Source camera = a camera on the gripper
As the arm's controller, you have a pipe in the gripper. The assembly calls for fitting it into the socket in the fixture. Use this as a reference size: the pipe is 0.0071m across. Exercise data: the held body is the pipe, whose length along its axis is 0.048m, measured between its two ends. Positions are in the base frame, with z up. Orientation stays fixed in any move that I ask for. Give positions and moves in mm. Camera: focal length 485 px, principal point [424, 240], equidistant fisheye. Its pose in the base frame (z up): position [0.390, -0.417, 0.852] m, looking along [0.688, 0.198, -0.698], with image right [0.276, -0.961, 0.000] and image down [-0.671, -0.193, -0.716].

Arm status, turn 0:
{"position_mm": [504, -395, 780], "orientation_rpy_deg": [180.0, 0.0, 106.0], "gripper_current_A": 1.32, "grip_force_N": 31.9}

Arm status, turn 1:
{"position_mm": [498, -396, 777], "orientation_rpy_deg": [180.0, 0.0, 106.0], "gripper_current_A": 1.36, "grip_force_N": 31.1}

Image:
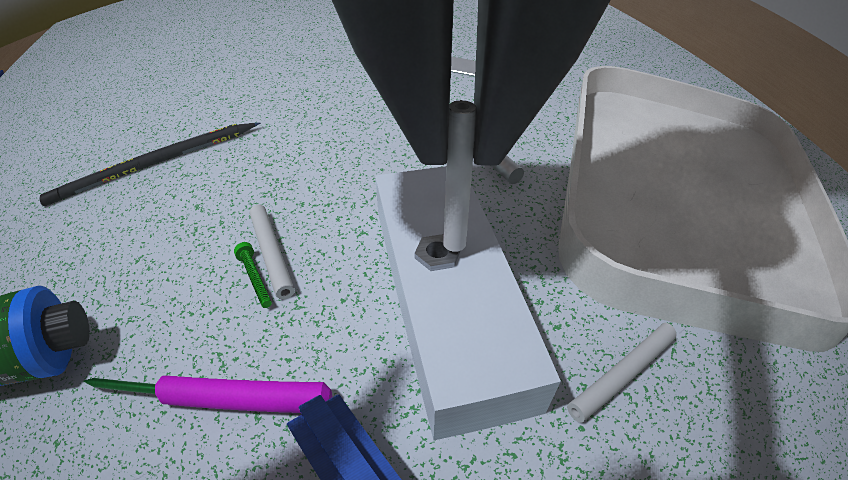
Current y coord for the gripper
-396 mm
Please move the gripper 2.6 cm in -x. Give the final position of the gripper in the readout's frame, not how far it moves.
[472, -396, 777]
